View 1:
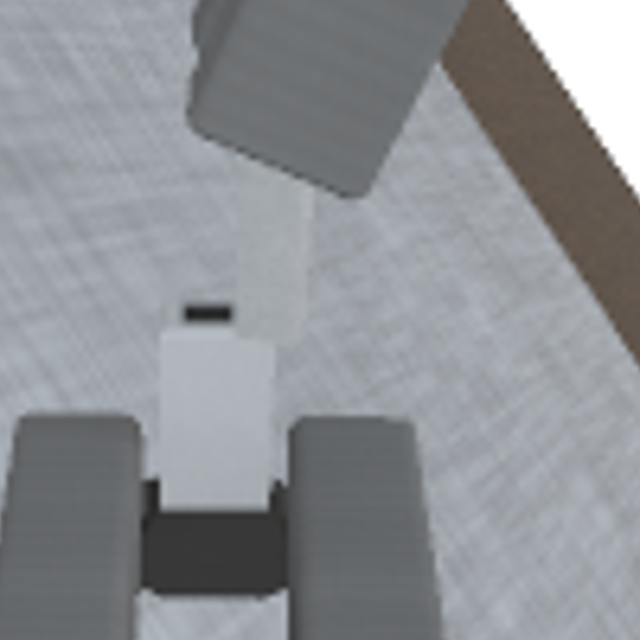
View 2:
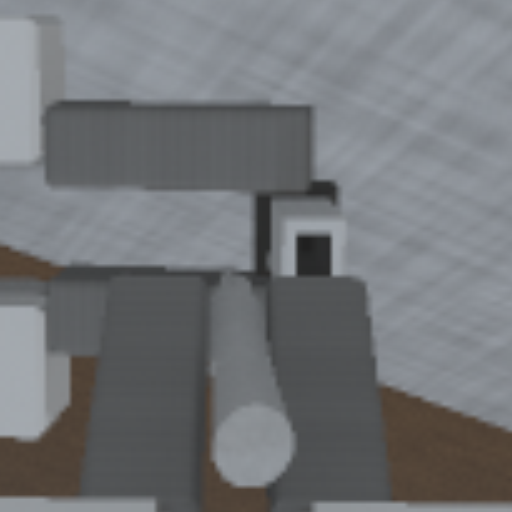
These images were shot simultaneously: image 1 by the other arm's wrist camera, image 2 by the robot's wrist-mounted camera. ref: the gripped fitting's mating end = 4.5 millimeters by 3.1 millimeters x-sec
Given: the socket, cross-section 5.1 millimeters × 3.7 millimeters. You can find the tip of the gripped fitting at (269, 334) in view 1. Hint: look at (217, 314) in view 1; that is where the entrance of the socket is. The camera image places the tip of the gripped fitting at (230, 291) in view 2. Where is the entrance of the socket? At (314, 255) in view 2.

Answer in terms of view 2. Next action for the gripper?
Roll the gripped fitting 20.6 degrees counterclockwise, as seen from its rear end. Shift the gripped fitting 10.2 mm right and 3.8 mm up in the image. Then push it straight in.
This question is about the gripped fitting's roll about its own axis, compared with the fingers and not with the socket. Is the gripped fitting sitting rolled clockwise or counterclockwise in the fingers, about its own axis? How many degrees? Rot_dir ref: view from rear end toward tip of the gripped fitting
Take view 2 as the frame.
Unclear from this view: probably between 45.0 degrees clockwise and 12.0 degrees clockwise. I'd look again from closer, or from another side.
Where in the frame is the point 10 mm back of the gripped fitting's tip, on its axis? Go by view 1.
(276, 202)
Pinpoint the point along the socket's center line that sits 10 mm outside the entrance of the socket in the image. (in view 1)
(218, 190)
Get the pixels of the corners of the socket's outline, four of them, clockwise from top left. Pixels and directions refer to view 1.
(185, 305), (249, 306), (249, 323), (184, 322)
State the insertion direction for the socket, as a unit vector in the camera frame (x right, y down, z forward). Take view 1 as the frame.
[-0.01, 0.89, 0.45]
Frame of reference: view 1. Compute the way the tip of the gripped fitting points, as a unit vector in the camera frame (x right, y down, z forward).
[-0.03, 0.88, 0.48]
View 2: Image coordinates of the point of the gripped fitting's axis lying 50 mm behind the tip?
(250, 429)
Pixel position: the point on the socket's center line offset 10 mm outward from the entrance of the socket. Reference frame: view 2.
(325, 271)
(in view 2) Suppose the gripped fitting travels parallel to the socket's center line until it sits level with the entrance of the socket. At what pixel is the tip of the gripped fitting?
(228, 286)
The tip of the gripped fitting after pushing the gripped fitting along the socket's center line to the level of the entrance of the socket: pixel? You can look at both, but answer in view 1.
(268, 363)
